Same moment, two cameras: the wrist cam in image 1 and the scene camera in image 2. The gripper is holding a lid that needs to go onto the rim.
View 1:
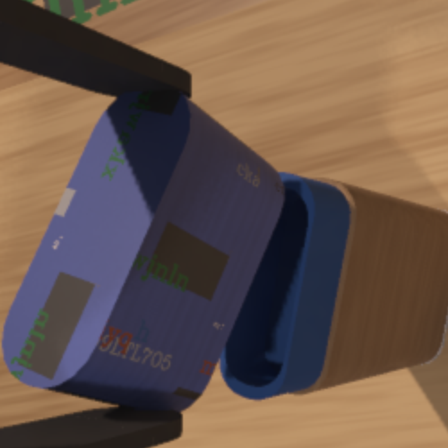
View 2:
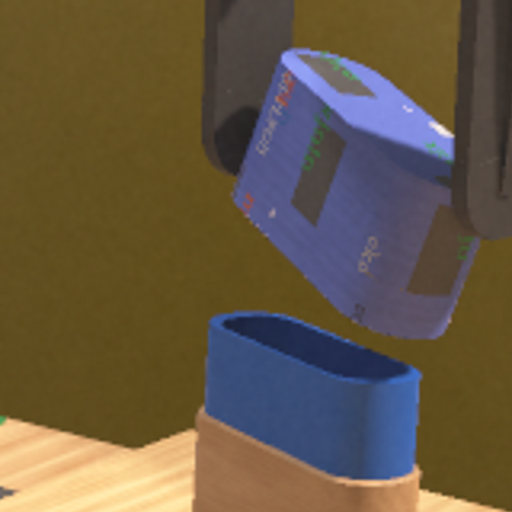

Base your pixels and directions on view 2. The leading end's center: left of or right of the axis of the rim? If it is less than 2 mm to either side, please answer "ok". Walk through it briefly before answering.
Leading end at (335, 259), rim at (311, 346)
Gap along the axis ≈ 16.4 mm
Pushed straight on, it lands at (330, 343)
Its miss has a component of 18.7 px right
Scale that way ≈ 5.26 px/mm
Offset = 18.7 / 5.26 = 3.6 mm
So: right
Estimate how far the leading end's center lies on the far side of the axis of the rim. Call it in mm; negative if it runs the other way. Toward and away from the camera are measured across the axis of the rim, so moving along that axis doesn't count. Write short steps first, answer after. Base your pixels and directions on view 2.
View 2: leading end at (335, 259), rim at (311, 346)
View 1: leading end at (204, 283), rim at (265, 287)
Let g be the gap along the axis, d the offset away from view 2's camera, and s the offset to the right in view 2
s ≈ 3.6 mm
In view 2 it looks 16.6 mm out along the axis: 0.97 g + 0.25 d = 16.6
In view 1 it looks -0.9 mm across the axis (down is positive): 0.65 d - 0.76 s = -0.9
Solving: g = 16.4 mm, d = 2.8 mm
So: 2.8
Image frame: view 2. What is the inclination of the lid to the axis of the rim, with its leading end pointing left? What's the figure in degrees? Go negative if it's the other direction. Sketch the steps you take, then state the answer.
Leading end at (335, 259)
30 mm back along its center line: (387, 119)
If it were straight, that would be at (345, 103)
The difference has a component of 42.9 px right
At about 5.35 px/mm, that's 42.9 / 5.35 = 8.0 mm
Its rear end leans asin(8.0 / 30) = 15° that way, so its leading end points left
So: 15
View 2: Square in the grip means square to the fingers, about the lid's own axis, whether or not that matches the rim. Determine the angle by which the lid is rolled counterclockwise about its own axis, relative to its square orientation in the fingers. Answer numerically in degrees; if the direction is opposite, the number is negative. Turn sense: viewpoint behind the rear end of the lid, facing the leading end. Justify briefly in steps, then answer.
Across its leading end, its midline runs from (284, 256) to (385, 262)
Square in the fingers, that would run from (291, 262) to (378, 256)
So it's rolled about 11° clockwise
So: -11
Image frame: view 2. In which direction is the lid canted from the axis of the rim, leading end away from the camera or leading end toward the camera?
away
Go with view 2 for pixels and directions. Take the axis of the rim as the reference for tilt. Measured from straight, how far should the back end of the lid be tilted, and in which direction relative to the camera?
10°, away from the camera
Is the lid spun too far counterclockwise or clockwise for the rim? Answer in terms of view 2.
Clockwise
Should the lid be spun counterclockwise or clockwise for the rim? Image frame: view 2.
Counterclockwise
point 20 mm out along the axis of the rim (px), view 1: (211, 287)
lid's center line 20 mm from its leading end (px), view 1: (137, 249)
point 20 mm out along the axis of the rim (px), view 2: (317, 243)
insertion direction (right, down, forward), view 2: [-0.06, 0.99, 0.13]
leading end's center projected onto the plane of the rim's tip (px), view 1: (249, 283)
